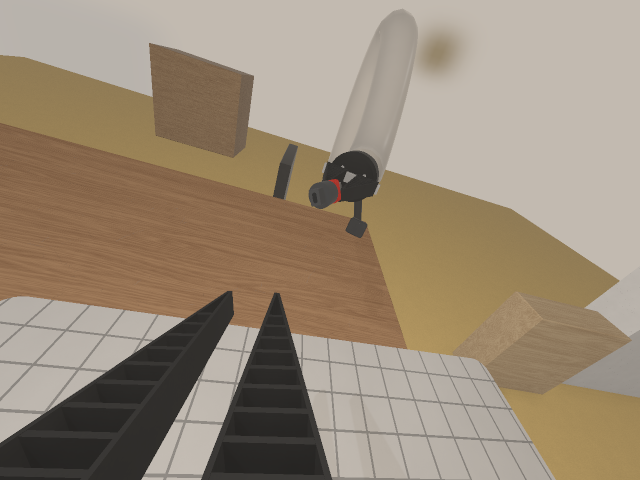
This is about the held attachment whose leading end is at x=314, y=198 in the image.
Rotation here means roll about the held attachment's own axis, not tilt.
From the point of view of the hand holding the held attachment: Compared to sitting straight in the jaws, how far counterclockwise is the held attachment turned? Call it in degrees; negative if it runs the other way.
-31
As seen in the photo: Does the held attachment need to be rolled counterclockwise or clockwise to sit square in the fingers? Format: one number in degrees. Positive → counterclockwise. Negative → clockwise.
-31
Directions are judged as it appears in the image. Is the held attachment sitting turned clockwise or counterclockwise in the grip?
Counterclockwise
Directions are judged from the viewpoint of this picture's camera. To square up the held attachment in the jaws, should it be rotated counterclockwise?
No
